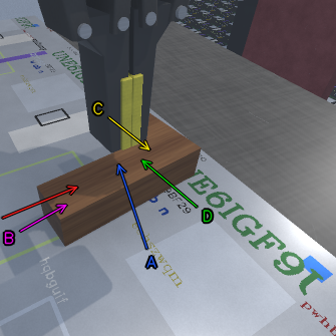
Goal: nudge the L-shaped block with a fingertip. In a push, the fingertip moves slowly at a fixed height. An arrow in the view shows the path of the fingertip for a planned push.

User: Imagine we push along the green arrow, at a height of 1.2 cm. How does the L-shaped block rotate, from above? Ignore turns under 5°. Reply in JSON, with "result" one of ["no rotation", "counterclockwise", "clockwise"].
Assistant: {"result": "counterclockwise"}
